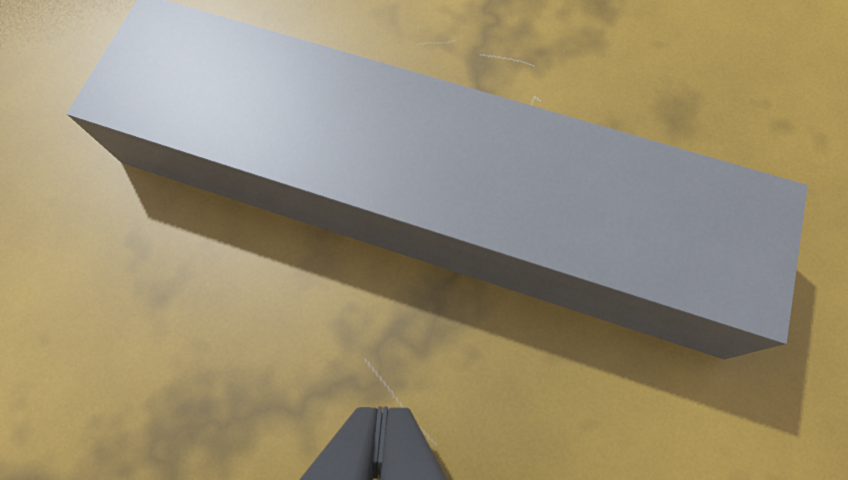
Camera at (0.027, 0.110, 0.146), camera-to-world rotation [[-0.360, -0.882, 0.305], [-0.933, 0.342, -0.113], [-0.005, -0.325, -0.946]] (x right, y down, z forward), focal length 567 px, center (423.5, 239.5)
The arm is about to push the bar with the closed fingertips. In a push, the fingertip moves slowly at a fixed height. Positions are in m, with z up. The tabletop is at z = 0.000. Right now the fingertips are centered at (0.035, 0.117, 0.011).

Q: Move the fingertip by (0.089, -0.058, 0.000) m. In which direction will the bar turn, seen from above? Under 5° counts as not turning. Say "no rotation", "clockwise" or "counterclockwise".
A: counterclockwise
